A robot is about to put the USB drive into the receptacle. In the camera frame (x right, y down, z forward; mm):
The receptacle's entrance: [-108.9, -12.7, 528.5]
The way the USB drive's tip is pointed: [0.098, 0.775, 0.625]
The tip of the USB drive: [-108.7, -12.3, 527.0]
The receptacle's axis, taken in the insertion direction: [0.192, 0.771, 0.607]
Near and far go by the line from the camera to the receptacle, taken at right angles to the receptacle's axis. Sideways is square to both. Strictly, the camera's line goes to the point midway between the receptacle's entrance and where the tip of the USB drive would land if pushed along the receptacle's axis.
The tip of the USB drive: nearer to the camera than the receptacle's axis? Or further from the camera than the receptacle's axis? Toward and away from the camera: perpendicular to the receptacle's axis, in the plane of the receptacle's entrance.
nearer
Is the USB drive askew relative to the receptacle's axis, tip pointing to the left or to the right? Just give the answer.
left
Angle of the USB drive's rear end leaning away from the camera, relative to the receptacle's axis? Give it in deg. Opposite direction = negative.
-3
